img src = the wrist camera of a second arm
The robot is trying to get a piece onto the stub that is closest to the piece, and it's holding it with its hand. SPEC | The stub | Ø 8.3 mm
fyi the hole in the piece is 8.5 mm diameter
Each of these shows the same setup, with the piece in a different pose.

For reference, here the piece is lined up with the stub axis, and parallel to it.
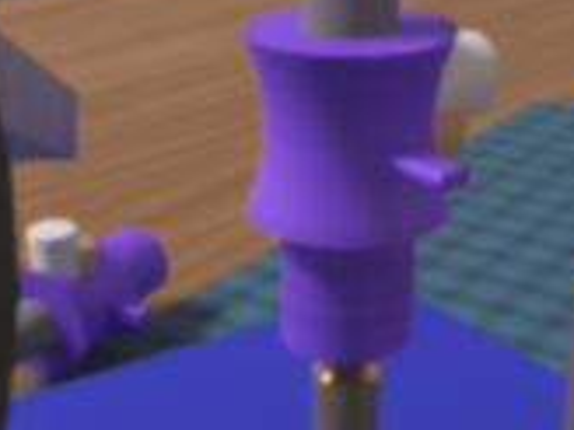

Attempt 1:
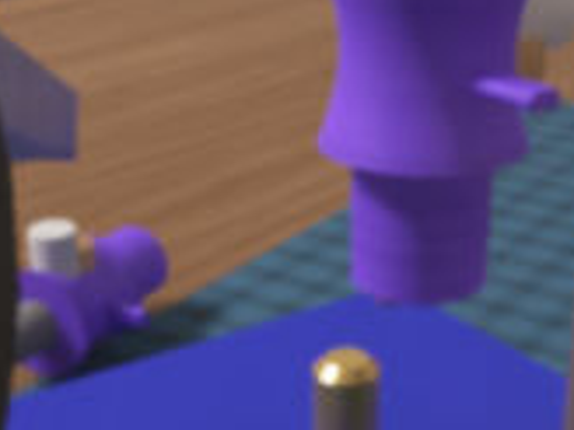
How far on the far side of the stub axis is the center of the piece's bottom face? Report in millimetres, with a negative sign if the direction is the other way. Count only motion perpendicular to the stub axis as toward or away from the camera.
-1.4

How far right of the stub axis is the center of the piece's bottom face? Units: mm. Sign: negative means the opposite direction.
+8.3
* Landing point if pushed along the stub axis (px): (414, 365)
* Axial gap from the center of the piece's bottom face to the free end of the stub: 11.5 mm

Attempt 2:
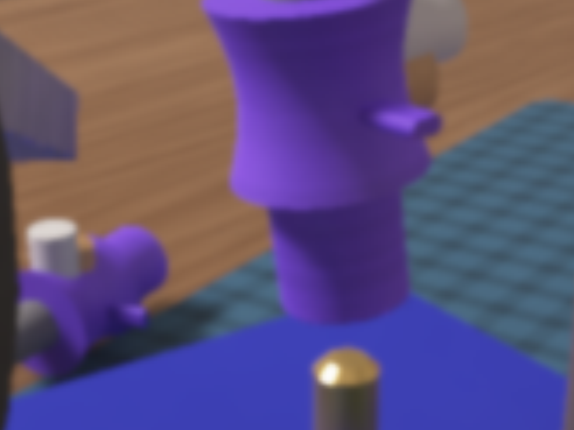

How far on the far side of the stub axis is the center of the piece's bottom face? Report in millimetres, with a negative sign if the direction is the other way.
+2.6

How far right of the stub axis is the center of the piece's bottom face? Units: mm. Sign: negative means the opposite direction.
-0.2
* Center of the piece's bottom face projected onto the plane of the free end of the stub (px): (345, 348)
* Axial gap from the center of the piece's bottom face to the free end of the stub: 7.3 mm

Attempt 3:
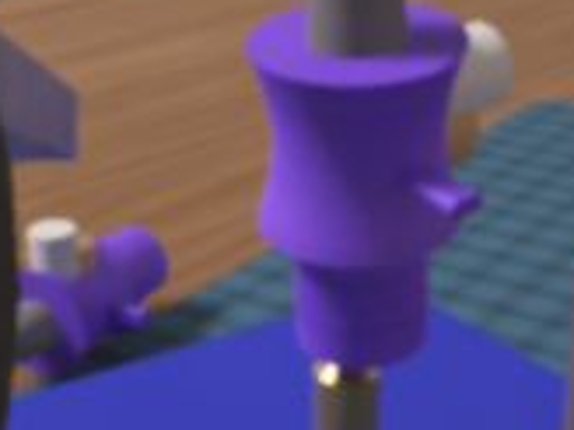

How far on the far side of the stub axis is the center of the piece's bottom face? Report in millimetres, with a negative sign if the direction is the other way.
-0.1

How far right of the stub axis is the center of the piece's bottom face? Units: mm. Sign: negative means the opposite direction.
+1.8
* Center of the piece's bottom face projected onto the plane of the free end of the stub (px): (361, 358)
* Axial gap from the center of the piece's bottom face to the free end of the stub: 3.5 mm

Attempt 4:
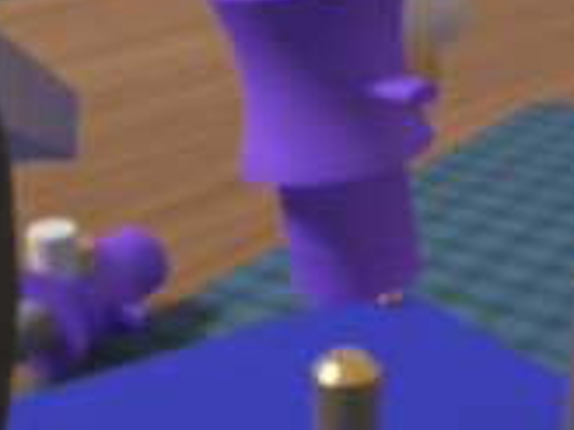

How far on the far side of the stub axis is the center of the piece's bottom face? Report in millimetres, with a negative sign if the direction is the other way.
+5.7

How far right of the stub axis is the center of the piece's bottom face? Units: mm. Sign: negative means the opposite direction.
+1.3
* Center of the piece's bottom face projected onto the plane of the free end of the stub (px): (358, 337)
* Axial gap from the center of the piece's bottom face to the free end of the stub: 8.2 mm
